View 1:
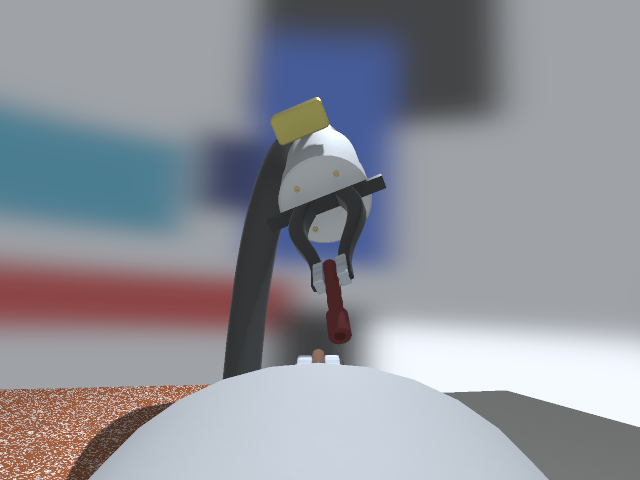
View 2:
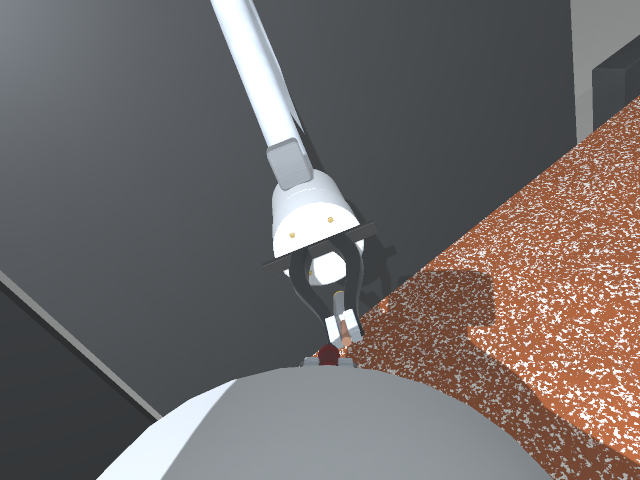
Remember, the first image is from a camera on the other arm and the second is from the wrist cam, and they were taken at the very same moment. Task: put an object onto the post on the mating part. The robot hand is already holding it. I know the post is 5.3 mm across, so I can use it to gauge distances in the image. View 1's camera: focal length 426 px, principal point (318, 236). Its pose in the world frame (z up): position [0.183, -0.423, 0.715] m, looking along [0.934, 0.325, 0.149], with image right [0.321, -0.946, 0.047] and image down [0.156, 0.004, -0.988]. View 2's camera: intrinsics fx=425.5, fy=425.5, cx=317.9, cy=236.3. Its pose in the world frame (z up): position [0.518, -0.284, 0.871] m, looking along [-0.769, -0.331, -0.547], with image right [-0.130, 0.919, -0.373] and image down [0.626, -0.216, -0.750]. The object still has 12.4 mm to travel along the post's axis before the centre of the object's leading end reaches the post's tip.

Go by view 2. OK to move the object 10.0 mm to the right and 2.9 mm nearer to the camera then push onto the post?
Not yet. Tilt the object's tail end 11.2° further from the camera, pivoting on its leading end. Then make that move, and push it straight on.
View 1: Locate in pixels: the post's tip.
(318, 353)
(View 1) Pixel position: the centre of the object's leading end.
(340, 336)
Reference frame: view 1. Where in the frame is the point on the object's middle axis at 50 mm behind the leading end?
(330, 271)
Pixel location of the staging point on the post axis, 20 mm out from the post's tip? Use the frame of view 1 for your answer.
(318, 327)
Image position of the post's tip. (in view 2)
(346, 341)
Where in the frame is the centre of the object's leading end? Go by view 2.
(329, 354)
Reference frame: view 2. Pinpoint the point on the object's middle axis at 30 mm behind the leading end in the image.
(328, 362)
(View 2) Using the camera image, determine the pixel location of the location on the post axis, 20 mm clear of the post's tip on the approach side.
(348, 352)
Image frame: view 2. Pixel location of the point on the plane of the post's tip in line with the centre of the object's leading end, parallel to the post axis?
(329, 347)
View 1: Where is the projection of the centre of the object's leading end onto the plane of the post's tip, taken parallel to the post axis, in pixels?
(341, 353)
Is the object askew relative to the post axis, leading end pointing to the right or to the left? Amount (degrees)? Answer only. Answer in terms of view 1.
Right, 3.5°
